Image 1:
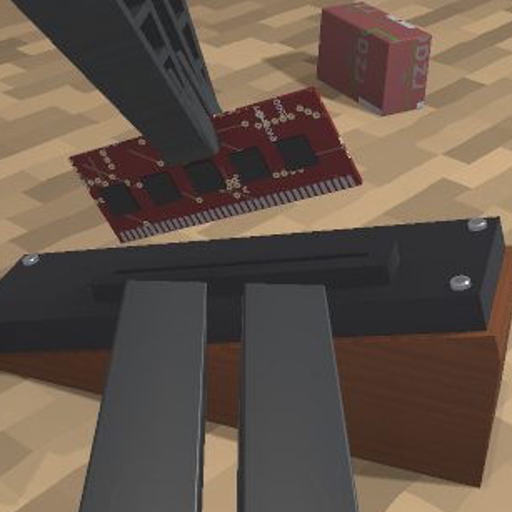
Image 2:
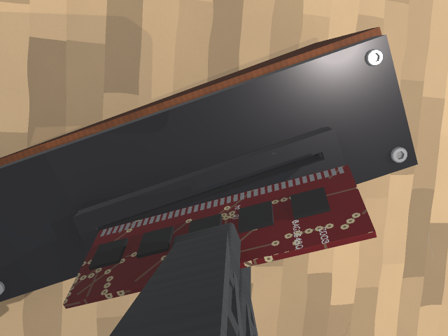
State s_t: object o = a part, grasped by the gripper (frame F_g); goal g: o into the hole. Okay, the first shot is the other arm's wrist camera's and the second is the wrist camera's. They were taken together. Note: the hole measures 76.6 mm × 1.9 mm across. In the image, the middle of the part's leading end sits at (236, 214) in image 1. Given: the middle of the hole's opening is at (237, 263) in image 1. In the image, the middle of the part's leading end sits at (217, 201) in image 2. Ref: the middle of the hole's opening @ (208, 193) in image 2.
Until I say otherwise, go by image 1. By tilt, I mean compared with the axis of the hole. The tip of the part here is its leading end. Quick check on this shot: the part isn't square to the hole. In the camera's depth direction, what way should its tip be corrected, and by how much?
Toward the camera, 7°

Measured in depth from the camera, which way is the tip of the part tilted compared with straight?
Away from the camera

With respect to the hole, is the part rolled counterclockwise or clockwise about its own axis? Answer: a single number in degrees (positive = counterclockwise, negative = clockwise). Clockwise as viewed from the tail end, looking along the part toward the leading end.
0

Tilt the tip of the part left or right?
Left

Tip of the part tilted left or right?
Right

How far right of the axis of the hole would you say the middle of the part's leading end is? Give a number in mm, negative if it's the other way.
3.4

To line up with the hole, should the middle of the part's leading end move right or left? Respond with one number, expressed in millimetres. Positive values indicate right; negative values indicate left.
-3.4

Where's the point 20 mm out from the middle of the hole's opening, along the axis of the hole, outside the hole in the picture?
(219, 199)

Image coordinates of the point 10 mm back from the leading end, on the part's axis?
(220, 186)

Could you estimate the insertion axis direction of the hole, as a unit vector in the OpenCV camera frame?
[0.24, 0.92, 0.30]

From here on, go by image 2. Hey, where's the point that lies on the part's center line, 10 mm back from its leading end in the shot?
(215, 220)

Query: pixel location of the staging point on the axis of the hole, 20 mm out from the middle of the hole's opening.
(208, 214)

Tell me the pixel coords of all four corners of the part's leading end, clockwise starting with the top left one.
(104, 228), (341, 165), (343, 170), (106, 232)

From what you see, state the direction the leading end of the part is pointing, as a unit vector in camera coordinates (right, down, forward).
[0.06, -0.47, 0.88]

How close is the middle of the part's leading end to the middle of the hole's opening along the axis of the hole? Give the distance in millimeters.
14.4 mm

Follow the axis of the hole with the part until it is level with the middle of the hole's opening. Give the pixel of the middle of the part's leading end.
(216, 187)

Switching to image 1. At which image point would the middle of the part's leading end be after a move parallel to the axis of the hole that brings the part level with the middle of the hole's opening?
(248, 260)
